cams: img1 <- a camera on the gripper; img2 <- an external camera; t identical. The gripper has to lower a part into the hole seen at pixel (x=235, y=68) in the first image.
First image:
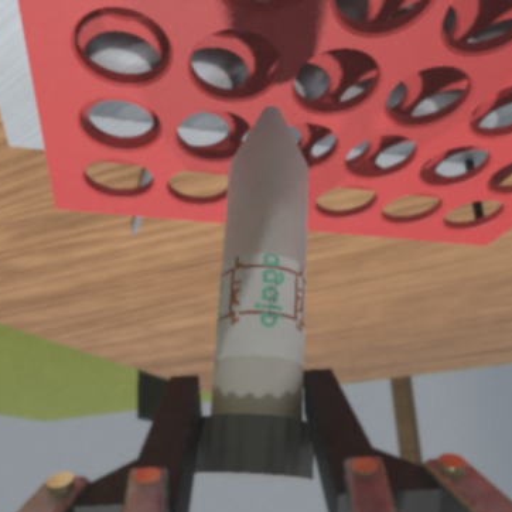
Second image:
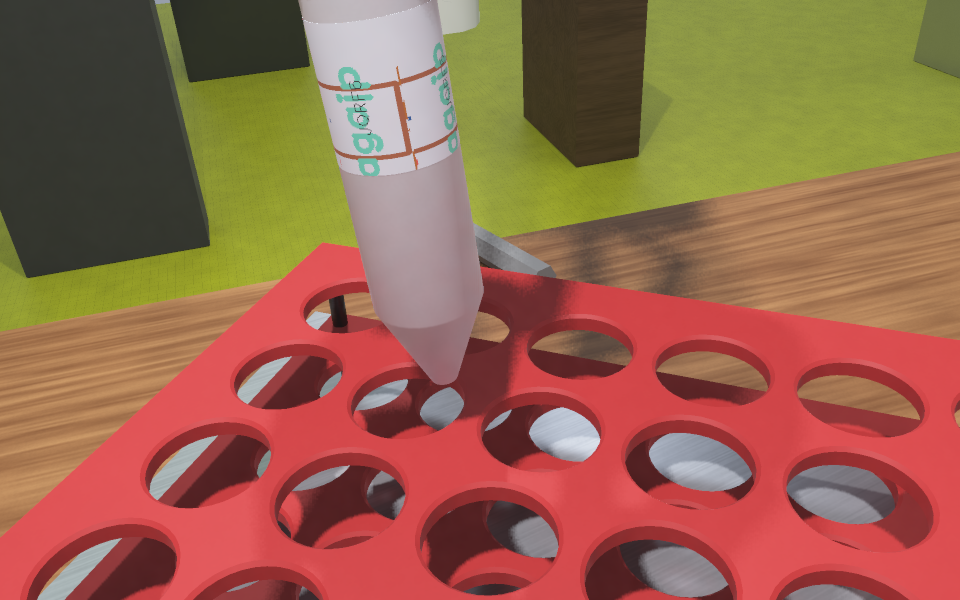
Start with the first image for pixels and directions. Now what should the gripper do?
Tilt the part's rear end 6° right, pivoting on its leading end. Move the part 10.4 mm left and 6.5 mm towards the camera. Then push it straight in.
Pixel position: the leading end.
(271, 112)
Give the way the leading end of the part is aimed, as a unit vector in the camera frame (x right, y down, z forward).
[0.05, -0.95, 0.30]
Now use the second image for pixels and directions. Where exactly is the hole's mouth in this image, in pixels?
(407, 398)
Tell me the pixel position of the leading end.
(444, 376)
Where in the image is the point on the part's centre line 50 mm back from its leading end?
(402, 169)
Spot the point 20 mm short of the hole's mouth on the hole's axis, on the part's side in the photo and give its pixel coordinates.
(399, 329)
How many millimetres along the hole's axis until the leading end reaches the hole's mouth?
11.5 mm
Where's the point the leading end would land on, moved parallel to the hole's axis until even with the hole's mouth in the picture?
(448, 416)
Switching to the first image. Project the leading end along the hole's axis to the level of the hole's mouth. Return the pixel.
(269, 82)
